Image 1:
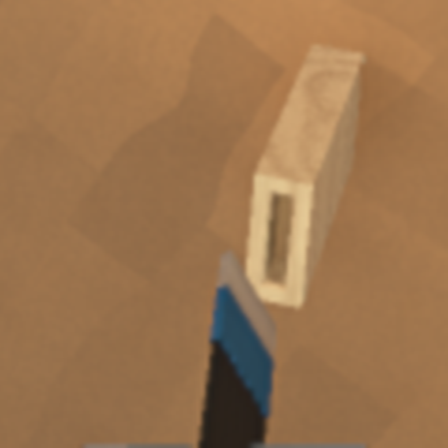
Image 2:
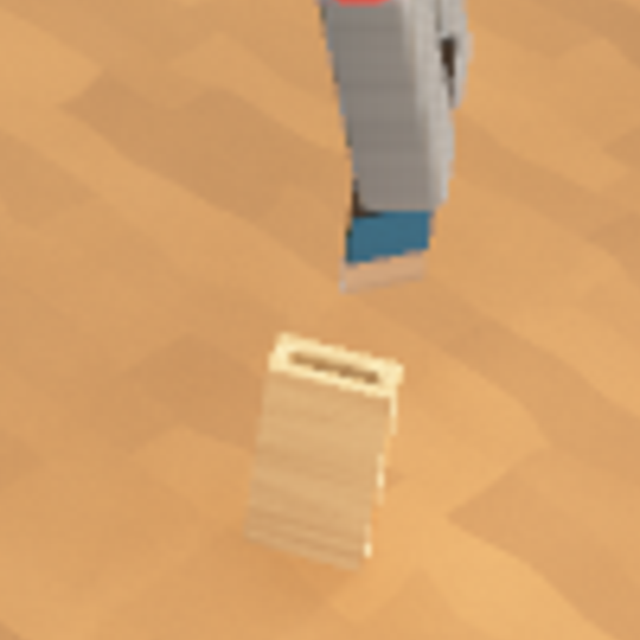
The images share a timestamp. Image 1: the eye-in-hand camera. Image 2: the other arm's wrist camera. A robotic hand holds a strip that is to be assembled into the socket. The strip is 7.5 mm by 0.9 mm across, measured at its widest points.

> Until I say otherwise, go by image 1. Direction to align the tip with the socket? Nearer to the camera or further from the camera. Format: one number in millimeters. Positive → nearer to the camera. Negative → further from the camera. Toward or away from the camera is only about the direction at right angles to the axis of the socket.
-2.7
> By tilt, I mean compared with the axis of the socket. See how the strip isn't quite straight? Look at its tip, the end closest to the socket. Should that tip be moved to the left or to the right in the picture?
Right
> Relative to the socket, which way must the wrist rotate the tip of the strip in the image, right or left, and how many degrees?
Right, 10 degrees
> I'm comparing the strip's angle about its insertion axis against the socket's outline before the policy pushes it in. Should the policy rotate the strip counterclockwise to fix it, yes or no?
No.
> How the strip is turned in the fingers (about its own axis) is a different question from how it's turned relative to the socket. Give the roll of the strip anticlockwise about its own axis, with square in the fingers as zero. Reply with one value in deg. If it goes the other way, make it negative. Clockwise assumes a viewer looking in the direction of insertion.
+26
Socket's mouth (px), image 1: [278, 241]
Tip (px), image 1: [249, 290]
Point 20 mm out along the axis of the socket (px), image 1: [213, 402]
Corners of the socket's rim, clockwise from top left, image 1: [271, 194], [293, 198], [284, 288], [263, 283]
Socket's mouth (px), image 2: [336, 366]
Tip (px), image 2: [381, 284]
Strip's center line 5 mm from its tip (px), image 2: [386, 247]
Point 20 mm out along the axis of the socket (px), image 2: [365, 193]
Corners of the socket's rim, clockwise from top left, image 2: [293, 348], [384, 371], [379, 384], [288, 360]
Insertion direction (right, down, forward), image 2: [-0.06, 0.80, 0.60]
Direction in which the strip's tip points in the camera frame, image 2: [0.01, 0.69, 0.73]
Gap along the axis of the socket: 10.6 mm
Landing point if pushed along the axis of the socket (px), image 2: [366, 374]
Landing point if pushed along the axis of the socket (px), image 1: [281, 211]
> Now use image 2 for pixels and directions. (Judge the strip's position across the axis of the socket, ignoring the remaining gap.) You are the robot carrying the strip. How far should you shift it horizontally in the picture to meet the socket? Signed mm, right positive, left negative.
-2.8 mm
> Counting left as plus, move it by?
2.8 mm
